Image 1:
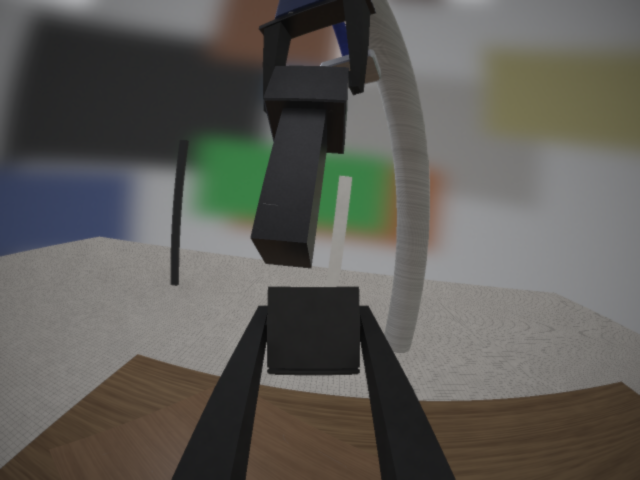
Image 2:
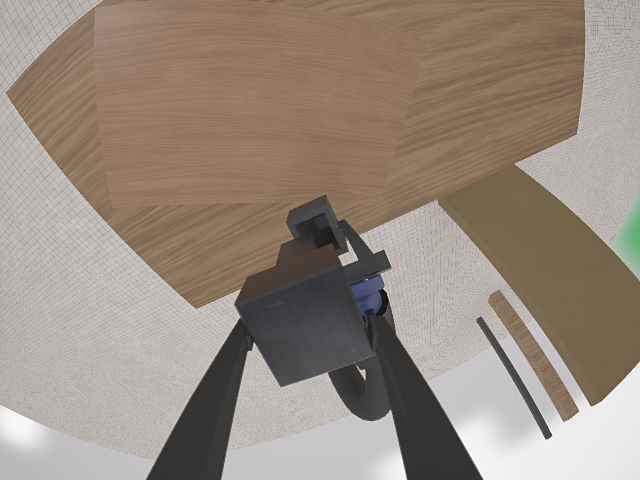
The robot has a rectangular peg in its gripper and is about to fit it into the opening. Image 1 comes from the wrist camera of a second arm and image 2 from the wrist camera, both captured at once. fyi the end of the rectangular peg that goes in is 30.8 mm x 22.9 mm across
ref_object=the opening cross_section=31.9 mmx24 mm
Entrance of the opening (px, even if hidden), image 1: x=313, y=292
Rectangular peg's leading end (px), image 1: x=283, y=254
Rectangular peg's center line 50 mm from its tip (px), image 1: x=299, y=164
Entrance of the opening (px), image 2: x=317, y=237
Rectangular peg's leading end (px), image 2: x=303, y=257
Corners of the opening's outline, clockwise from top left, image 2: x=294, y=225, x=323, y=213, x=340, y=248, x=312, y=260
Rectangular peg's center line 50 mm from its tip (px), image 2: x=305, y=280
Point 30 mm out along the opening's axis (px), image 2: x=318, y=253
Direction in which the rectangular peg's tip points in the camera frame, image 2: [-0.04, -0.25, 0.97]
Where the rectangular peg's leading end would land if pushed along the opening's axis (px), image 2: x=304, y=248
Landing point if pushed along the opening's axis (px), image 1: x=282, y=291
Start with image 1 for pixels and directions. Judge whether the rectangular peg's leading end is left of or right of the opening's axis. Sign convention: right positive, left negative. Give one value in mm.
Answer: -13
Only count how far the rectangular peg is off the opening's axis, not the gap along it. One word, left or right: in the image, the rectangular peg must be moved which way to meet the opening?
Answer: right
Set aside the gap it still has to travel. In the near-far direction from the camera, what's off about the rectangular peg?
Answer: It's too near the camera.
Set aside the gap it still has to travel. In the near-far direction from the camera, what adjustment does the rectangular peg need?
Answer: Move it farther from the camera.
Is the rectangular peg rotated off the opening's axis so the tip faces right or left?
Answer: Left
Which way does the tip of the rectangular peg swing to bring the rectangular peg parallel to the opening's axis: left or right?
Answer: Right
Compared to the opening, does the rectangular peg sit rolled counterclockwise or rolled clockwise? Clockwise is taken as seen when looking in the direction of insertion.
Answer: Clockwise
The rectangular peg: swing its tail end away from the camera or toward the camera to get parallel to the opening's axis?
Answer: Toward
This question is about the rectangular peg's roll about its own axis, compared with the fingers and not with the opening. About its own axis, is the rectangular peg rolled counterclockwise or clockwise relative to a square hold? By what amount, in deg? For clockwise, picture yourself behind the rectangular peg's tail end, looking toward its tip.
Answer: Counterclockwise, 21°
